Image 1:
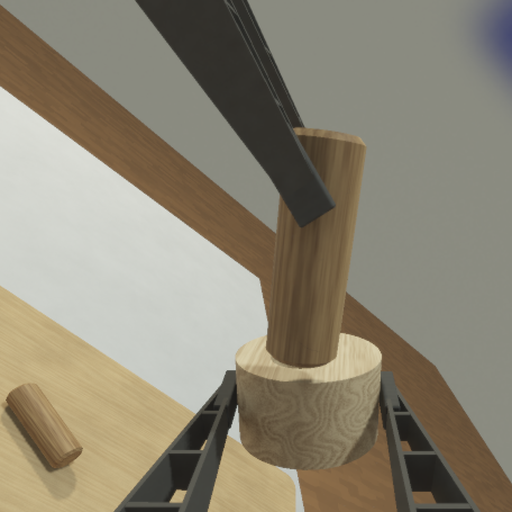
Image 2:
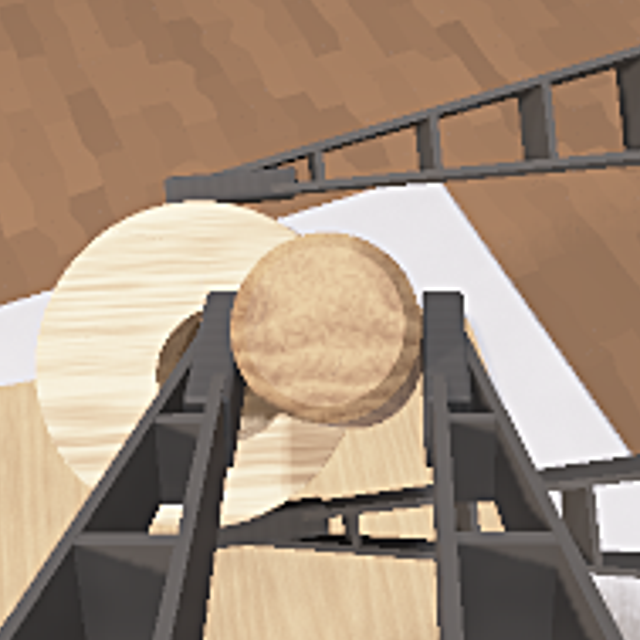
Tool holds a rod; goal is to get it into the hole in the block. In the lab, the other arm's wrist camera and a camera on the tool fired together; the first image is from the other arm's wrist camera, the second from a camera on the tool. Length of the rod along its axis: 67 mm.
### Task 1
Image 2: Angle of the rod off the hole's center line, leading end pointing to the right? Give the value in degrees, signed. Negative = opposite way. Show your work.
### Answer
Leading end at (353, 358)
50 mm back along its center line: (333, 335)
If it were straight, that would be at (342, 380)
The difference has a component of 9.0 px to the left
At about 7.66 px/mm, that's 9.0 / 7.66 = 1.2 mm
Its rear end leans asin(1.2 / 50) = 1° that way, so its leading end points to the right
Final answer: 1
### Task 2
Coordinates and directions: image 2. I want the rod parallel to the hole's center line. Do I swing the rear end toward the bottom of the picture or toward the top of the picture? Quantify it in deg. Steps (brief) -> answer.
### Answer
Leading end at (353, 358)
50 mm back along its center line: (333, 335)
If it were straight, that would be at (342, 380)
The difference has a component of 44.3 px toward the top of the picture
At about 7.72 px/mm, that's 44.3 / 7.72 = 5.7 mm
Its rear end leans asin(5.7 / 50) = 7° that way, so its leading end points toward the bottom of the picture
Final answer: 7 degrees down
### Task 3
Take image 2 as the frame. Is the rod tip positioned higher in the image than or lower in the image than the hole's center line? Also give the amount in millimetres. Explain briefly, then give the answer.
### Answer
Leading end at (353, 358), hole at (224, 374)
Gap along the axis ≈ 9.0 mm
Pushed straight in, it lands at (354, 355)
Its miss has a component of 18.9 px toward the top of the picture
Scale that way ≈ 5.86 px/mm
Offset = 18.9 / 5.86 = 3.2 mm
Final answer: 3.2 mm higher
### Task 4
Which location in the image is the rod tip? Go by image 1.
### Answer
(300, 356)
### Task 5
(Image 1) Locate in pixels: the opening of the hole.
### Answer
(302, 356)
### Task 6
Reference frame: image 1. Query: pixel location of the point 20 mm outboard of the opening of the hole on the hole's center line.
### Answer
(301, 305)
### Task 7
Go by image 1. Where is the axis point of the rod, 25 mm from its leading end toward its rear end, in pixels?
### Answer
(309, 280)
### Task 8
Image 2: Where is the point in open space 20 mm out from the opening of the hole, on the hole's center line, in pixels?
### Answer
(209, 383)
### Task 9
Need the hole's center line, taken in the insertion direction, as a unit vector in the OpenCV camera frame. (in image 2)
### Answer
[-0.01, 0.08, 1.00]
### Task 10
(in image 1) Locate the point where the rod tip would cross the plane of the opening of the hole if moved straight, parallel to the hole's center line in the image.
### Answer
(301, 381)
